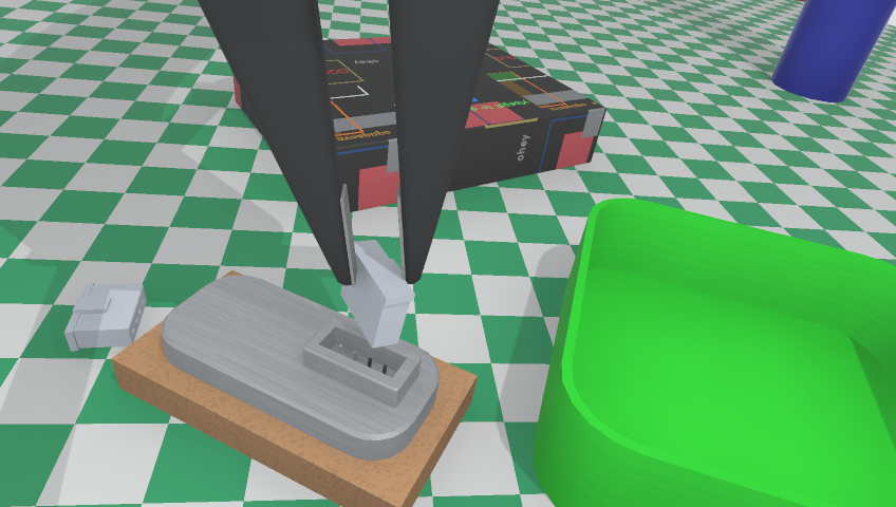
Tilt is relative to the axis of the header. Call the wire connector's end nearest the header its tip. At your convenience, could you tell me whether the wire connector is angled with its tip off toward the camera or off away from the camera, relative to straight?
Toward
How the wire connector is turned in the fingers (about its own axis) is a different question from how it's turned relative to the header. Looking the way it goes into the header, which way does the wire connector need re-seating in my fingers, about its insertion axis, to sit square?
Clockwise
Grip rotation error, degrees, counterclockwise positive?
+28.4°
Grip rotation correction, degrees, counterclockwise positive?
-28.4°
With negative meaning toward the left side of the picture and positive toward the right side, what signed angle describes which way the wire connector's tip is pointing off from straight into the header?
-7.9°
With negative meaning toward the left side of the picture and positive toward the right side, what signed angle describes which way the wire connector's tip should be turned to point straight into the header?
+7.9°
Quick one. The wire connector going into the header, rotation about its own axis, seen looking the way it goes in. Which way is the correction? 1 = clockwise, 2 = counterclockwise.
2
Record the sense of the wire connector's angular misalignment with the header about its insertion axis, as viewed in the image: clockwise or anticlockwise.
clockwise
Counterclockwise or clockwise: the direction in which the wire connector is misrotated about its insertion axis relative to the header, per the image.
clockwise
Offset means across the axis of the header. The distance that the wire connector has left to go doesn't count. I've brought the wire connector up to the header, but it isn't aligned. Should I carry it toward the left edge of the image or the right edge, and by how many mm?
The left edge, 0.7 mm
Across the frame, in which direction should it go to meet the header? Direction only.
left
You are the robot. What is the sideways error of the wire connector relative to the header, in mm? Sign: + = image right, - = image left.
+0.7 mm
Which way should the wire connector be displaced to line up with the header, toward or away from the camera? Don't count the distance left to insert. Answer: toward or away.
toward
